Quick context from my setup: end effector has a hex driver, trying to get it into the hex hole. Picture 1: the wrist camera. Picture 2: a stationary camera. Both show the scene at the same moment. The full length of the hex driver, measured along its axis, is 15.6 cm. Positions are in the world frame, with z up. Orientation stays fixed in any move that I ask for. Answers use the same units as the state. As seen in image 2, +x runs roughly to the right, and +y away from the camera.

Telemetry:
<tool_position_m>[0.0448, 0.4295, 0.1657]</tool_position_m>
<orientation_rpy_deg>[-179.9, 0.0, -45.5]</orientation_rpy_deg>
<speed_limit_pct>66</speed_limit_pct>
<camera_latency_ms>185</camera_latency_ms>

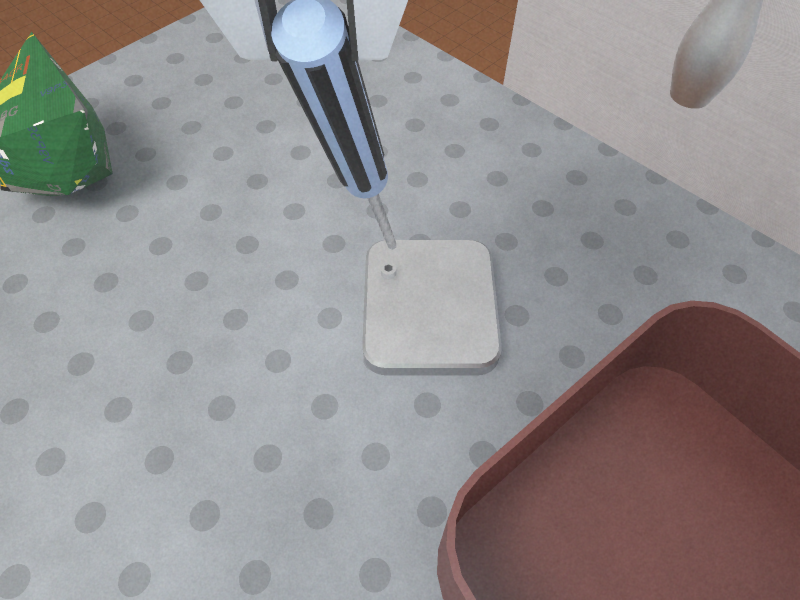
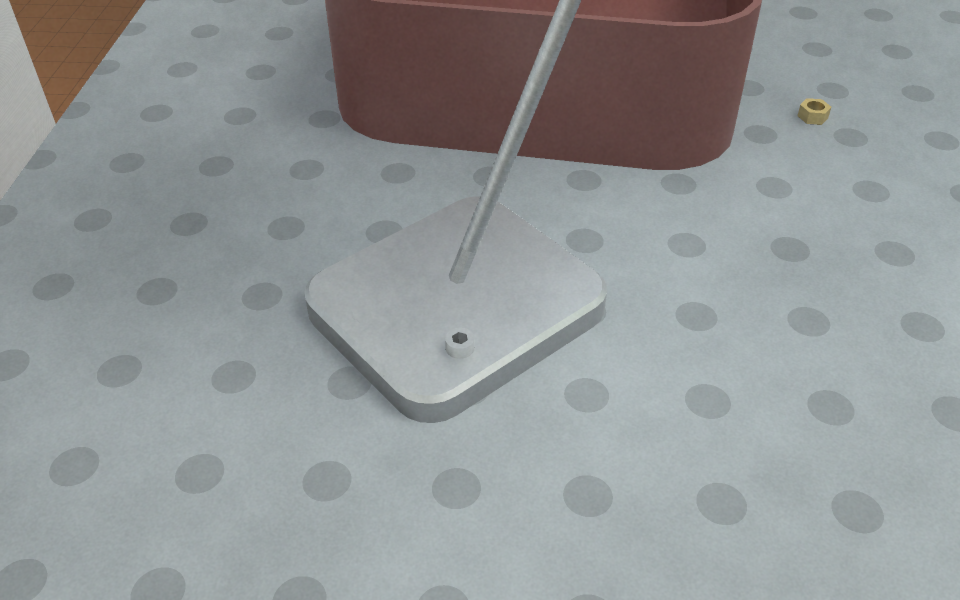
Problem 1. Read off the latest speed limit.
66%
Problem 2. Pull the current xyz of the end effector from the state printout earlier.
[0.0448, 0.4295, 0.1657]
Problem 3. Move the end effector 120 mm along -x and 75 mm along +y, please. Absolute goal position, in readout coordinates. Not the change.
[-0.0752, 0.5045, 0.1657]
